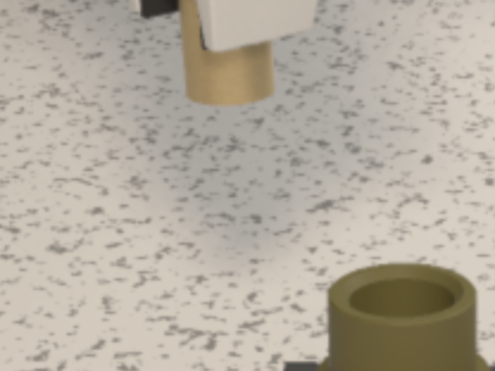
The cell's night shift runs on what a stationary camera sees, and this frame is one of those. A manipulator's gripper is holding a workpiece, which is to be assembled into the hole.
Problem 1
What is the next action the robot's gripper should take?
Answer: Tilt the workpiece's back end 3.0 degrees to the near side, pivoting on its leading end. Move the workpiece 25.9 mm right and 31.2 mm to the near side. Then guide it straight in.
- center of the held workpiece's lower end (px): (230, 92)
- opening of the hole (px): (401, 291)
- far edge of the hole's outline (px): (399, 270)
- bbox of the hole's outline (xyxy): [348, 270, 454, 313]
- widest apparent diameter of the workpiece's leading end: 89 px
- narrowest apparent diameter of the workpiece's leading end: 26 px
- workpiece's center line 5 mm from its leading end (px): (228, 62)
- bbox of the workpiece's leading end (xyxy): [186, 78, 275, 105]
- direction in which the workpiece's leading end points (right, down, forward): [0.02, 0.90, 0.45]
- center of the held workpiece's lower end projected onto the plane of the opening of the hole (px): (237, 218)
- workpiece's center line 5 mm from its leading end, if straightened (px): (229, 62)
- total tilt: 3.4 degrees
